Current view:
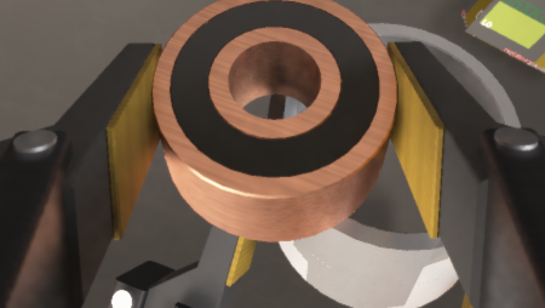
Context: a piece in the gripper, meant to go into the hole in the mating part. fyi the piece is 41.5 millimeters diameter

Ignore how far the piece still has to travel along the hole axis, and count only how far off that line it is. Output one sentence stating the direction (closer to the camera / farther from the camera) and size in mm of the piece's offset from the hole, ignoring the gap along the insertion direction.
The piece is 6.0 mm closer to the camera.
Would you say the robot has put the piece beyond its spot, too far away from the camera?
No
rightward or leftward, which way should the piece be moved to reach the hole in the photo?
rightward
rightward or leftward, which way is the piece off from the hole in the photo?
leftward
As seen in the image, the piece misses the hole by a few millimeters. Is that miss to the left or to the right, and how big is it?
To the left, 21.8 mm
